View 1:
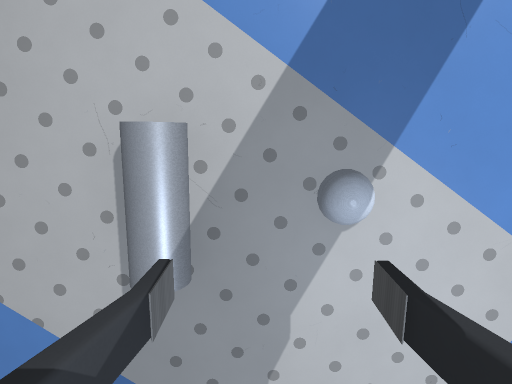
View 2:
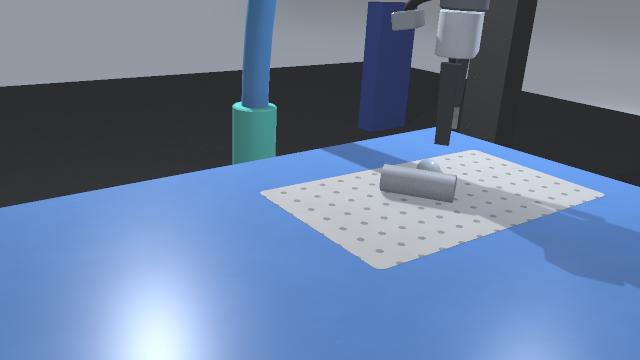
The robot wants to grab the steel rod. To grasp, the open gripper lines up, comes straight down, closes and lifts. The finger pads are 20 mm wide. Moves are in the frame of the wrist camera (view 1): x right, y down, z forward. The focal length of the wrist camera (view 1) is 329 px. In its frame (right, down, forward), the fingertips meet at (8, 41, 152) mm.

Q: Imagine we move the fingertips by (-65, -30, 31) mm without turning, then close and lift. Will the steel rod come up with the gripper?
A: No

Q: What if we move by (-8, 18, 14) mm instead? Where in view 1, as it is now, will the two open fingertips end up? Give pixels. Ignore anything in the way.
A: (164, 306) and (346, 307)

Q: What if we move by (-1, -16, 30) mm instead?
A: (185, 235) and (351, 236)
